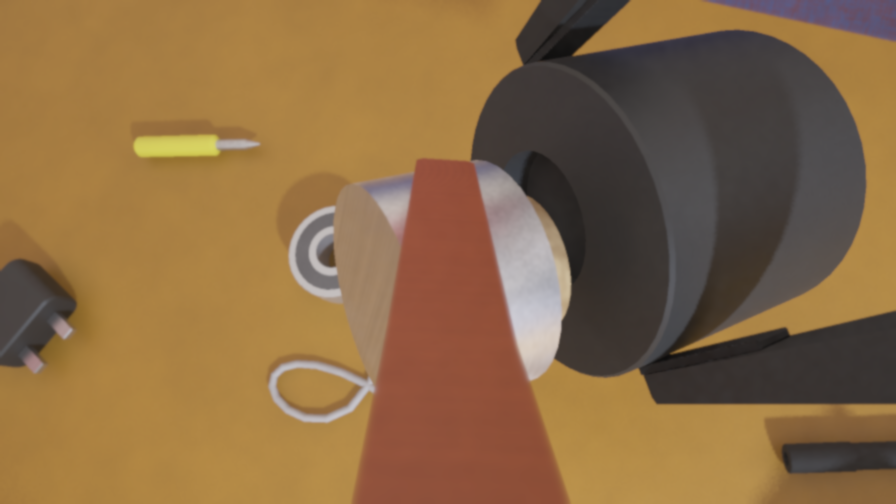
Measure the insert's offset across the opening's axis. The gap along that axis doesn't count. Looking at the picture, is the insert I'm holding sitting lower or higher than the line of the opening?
lower
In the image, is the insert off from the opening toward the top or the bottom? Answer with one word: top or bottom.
bottom
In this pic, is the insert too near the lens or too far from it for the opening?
Too near
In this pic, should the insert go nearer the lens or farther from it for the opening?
Farther
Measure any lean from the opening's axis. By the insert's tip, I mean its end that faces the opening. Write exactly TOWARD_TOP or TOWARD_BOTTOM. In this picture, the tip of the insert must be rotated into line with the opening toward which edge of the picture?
TOWARD_TOP
